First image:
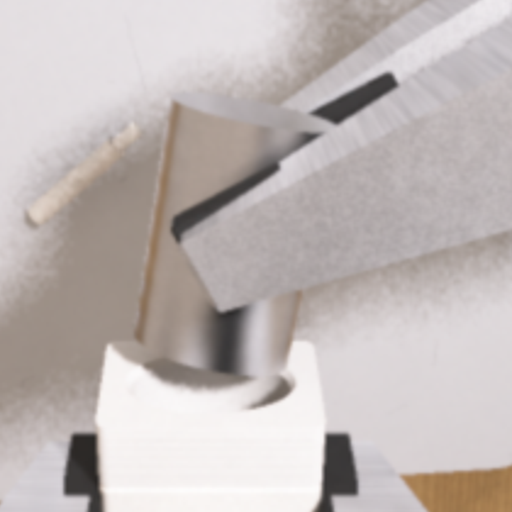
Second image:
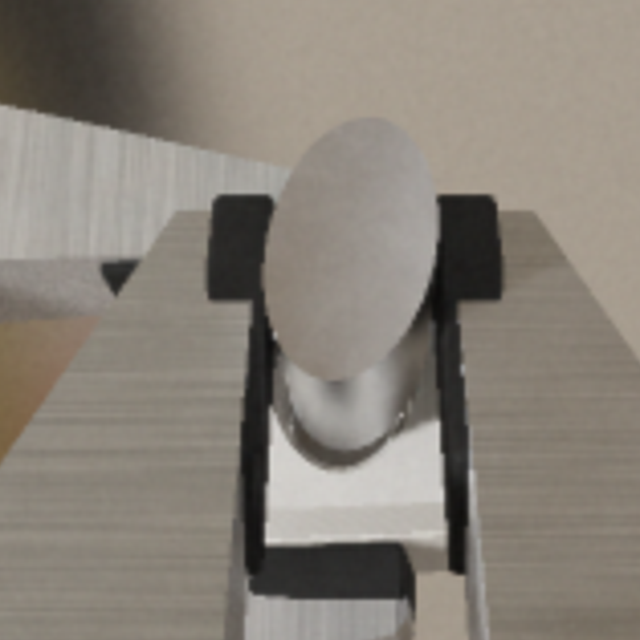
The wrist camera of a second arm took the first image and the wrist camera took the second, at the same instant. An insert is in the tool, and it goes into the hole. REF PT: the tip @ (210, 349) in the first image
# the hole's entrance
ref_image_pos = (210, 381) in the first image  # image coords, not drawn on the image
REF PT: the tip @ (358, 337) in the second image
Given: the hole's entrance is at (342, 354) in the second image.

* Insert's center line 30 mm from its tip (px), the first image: (250, 131)
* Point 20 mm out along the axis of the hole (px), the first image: (210, 248)
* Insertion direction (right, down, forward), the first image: [0.00, 0.87, 0.49]
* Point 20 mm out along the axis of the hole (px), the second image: (309, 268)
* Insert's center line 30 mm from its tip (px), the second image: (351, 253)
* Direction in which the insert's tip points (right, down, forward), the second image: [0.03, 0.40, 0.91]
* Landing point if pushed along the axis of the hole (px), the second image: (364, 352)
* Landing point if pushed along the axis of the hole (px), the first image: (210, 373)
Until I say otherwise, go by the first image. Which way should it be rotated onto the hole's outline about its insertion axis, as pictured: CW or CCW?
CCW
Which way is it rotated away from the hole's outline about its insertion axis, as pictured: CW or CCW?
CW
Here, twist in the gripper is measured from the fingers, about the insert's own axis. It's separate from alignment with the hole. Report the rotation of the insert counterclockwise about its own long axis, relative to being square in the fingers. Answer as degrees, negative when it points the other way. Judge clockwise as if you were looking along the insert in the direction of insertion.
-12.2
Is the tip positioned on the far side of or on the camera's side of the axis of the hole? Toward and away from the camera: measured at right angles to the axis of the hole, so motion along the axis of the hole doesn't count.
Far side
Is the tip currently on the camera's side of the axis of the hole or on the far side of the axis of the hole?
Far side
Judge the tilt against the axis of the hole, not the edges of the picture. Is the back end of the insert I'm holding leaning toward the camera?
No.
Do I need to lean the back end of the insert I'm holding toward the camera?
Yes.
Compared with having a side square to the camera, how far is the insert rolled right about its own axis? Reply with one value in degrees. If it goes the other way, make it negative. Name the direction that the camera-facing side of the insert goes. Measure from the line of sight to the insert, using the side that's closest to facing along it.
-8.1
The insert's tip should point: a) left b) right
b
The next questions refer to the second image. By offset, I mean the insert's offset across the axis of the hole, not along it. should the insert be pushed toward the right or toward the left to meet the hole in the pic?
toward the left
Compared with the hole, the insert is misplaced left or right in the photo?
Right
